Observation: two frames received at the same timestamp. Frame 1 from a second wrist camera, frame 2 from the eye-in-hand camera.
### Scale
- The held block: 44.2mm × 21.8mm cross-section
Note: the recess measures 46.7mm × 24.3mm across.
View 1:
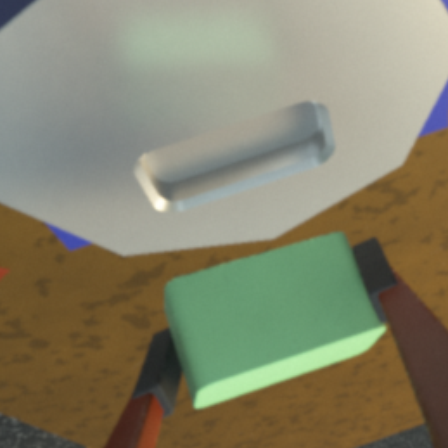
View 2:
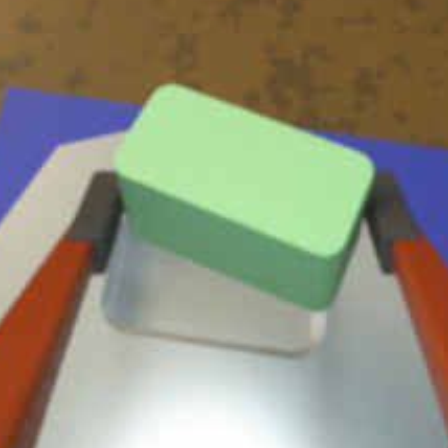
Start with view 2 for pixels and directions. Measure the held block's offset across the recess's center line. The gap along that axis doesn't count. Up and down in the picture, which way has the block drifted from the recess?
Up

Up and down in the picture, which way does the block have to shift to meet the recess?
Down

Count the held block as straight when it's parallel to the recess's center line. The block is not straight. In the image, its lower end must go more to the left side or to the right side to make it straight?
left

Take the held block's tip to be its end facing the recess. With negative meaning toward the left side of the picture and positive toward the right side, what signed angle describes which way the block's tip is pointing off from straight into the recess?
+2°

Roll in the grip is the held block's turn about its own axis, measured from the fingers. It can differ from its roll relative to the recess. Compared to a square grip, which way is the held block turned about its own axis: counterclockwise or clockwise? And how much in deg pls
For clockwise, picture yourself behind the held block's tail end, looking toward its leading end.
clockwise, 24°

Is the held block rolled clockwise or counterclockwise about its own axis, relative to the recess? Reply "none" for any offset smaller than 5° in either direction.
clockwise

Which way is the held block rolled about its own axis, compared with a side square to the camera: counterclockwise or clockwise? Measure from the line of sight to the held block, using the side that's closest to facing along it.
clockwise

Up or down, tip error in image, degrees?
Down 11°

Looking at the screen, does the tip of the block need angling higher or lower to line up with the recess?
Higher

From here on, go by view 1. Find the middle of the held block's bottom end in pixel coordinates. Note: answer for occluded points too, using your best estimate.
(253, 271)

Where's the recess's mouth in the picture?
(238, 159)

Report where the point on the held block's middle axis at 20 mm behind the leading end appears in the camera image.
(283, 350)

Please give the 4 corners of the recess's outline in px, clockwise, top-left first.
(136, 161), (318, 101), (330, 158), (166, 211)

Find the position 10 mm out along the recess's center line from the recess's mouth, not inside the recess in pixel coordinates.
(247, 190)

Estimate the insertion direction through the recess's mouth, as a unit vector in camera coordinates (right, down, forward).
[-0.25, -0.78, 0.58]

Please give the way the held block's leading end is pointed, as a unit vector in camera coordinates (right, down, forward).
[-0.34, -0.84, 0.42]

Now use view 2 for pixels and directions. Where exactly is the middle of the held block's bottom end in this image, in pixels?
(243, 227)

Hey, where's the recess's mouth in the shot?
(217, 282)

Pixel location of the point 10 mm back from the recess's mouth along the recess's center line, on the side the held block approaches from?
(218, 271)

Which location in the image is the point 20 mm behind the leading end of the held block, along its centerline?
(243, 176)

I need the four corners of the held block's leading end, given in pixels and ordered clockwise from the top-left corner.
(170, 146), (365, 222), (327, 319), (120, 231)

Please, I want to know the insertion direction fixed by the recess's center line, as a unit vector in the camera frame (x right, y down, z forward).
[-0.04, 0.49, 0.87]

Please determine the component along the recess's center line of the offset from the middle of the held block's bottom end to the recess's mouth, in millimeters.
29.4 mm

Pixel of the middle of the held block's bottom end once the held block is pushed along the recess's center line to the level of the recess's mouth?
(238, 264)

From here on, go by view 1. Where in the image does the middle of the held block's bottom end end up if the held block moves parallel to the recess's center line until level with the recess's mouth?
(227, 174)
